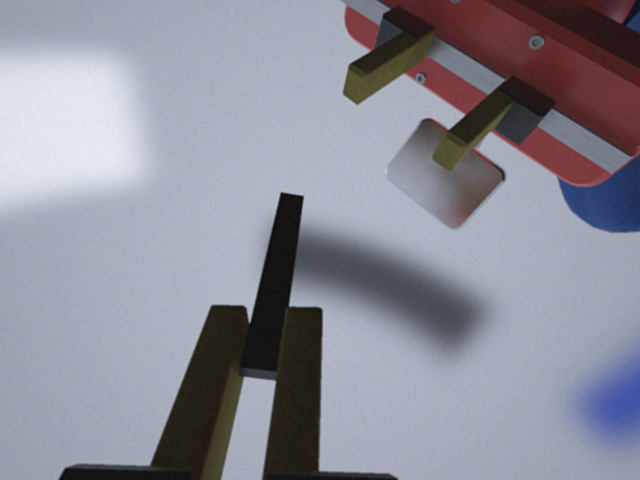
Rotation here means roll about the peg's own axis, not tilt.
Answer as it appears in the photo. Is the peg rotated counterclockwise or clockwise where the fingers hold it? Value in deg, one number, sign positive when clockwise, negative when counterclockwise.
9.4
